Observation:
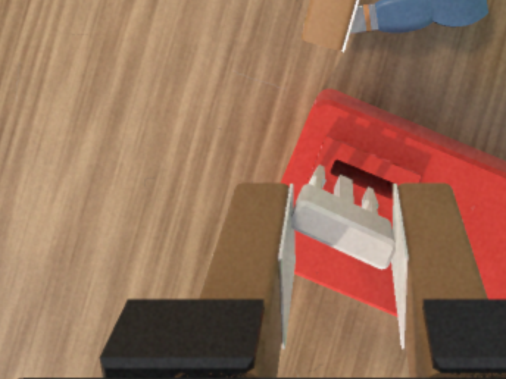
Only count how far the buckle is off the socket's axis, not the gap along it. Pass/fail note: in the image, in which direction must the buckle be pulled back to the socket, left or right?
Right

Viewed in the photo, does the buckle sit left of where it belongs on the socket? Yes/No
Yes

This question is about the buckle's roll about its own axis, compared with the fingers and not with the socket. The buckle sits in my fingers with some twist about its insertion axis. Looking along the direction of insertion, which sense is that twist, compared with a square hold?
Clockwise

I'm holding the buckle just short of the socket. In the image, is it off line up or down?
down
